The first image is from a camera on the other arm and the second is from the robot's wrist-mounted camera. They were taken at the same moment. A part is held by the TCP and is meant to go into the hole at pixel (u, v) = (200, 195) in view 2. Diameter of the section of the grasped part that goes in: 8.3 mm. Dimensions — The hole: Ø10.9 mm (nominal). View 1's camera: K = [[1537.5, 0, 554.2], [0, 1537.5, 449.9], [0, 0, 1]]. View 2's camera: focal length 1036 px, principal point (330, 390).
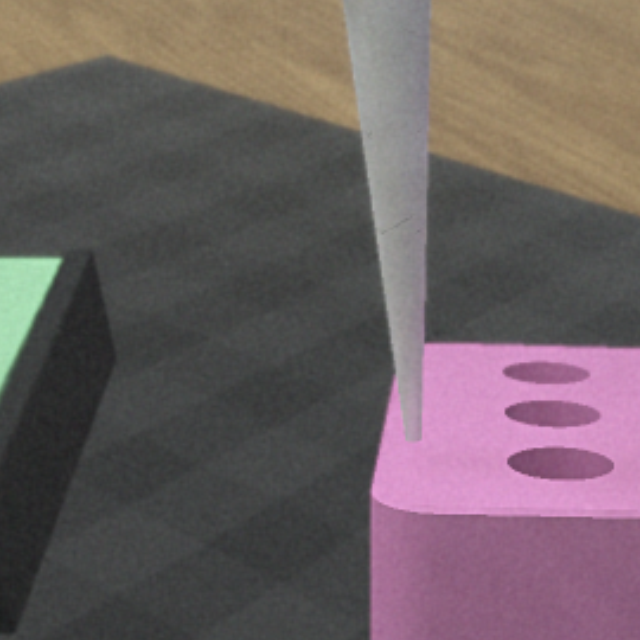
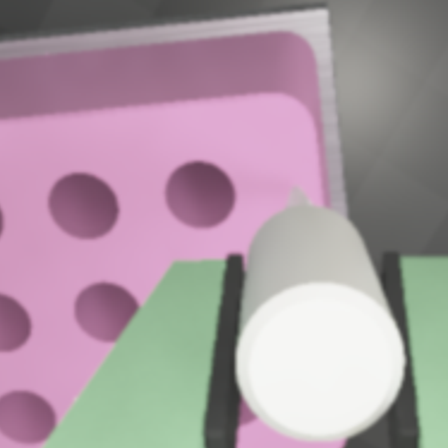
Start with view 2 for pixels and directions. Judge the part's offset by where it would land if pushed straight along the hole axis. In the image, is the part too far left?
No
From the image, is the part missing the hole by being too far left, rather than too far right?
No
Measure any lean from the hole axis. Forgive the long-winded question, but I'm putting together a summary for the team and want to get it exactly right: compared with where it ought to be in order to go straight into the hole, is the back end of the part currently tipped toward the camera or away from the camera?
Toward
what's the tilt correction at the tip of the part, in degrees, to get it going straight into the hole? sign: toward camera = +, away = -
+9.6°
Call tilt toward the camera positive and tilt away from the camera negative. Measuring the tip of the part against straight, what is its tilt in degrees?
-9.6°
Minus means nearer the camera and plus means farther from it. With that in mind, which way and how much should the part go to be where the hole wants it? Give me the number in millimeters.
+4.6 mm
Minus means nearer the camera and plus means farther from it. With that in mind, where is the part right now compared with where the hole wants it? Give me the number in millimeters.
-4.6 mm
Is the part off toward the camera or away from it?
toward
